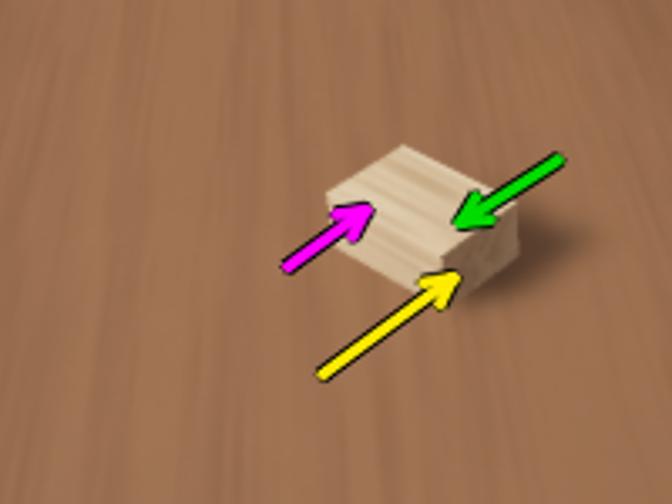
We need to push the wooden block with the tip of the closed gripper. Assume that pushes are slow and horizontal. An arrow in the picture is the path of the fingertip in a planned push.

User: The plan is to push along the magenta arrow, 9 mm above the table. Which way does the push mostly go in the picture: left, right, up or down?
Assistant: right

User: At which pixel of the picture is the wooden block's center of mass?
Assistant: (423, 224)

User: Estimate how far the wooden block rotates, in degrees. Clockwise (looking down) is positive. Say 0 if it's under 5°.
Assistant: 32
